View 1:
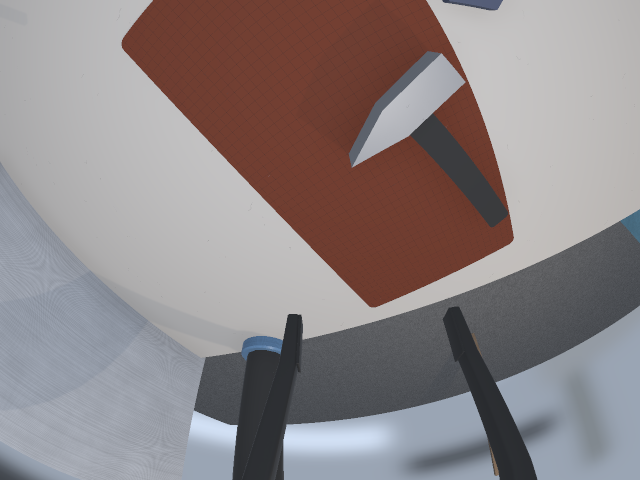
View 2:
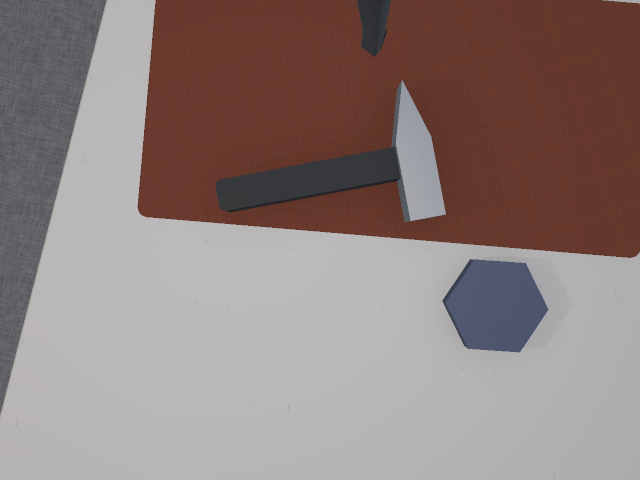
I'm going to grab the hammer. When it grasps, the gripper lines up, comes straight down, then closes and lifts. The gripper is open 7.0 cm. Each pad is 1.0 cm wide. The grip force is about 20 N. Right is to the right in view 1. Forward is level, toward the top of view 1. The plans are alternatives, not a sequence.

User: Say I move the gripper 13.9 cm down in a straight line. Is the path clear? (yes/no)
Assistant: yes

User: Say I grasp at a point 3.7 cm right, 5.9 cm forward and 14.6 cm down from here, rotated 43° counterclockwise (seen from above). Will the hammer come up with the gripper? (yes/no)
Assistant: no

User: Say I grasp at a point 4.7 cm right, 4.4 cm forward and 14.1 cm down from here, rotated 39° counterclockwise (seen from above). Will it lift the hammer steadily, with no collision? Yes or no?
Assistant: Yes

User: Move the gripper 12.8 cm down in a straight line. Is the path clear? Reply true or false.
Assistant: true

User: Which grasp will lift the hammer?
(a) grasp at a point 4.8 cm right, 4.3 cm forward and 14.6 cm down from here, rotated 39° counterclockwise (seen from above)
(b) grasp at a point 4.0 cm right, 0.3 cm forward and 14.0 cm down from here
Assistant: (a)
